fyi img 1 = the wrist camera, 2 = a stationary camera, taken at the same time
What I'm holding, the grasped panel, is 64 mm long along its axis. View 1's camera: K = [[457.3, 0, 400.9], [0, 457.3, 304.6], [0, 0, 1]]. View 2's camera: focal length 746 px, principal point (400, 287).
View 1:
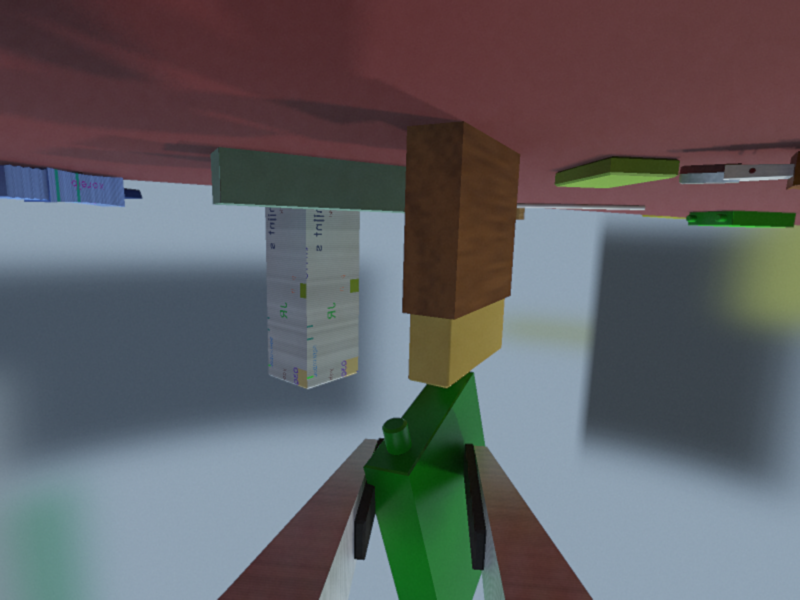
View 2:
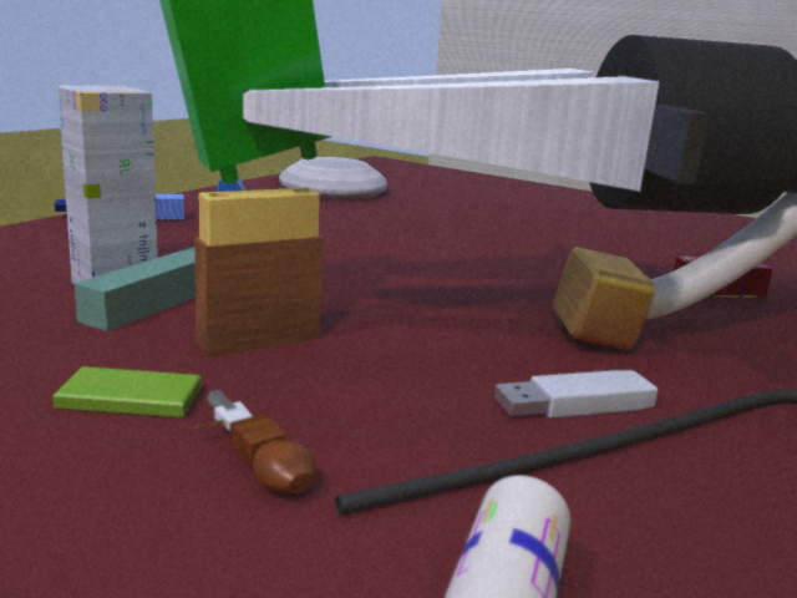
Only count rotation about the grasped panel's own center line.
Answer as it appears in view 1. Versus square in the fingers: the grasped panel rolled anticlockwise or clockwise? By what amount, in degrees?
Clockwise, 22°
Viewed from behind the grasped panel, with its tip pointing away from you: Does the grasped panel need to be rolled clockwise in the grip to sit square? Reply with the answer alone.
Yes
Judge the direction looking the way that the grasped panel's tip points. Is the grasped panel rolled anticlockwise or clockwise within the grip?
Anticlockwise
